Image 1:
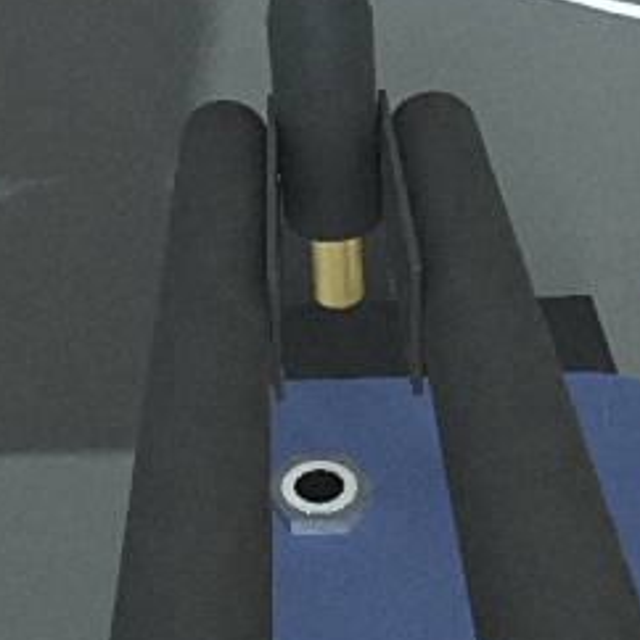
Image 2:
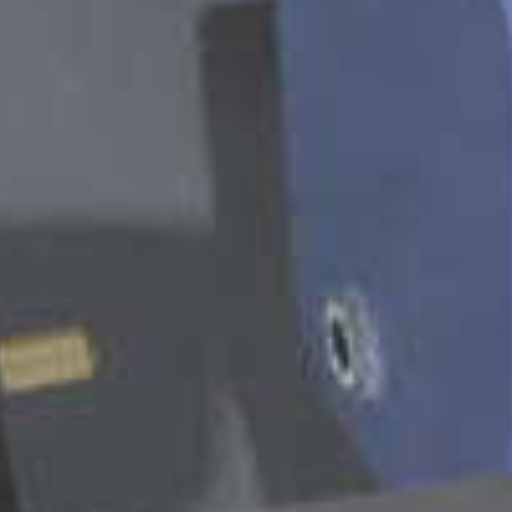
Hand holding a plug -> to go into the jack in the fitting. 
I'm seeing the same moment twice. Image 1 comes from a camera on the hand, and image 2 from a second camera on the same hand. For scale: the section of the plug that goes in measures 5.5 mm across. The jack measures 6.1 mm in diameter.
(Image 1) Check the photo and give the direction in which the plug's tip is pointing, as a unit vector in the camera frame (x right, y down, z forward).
[0.09, 0.92, 0.39]

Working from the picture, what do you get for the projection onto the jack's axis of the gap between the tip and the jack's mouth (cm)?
2.5 cm

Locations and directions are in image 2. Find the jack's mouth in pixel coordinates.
(340, 344)

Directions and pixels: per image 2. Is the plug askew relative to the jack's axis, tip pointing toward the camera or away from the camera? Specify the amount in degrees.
0°

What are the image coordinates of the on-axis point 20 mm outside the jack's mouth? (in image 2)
(149, 376)

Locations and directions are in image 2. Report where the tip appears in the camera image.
(93, 349)

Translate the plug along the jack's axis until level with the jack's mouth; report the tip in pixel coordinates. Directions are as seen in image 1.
(347, 475)

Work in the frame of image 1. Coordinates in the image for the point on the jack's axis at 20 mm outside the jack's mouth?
(311, 347)

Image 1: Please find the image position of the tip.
(339, 299)

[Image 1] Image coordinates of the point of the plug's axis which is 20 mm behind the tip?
(328, 143)

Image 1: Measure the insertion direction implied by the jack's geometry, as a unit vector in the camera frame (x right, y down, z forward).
[0.06, 0.92, 0.38]

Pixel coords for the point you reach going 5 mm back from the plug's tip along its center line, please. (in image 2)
(46, 358)

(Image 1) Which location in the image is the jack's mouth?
(319, 486)

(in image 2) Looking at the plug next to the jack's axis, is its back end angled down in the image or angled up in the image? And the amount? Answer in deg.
Down, 2°

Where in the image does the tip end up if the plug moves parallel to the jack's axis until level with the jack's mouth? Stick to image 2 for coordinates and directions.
(333, 308)
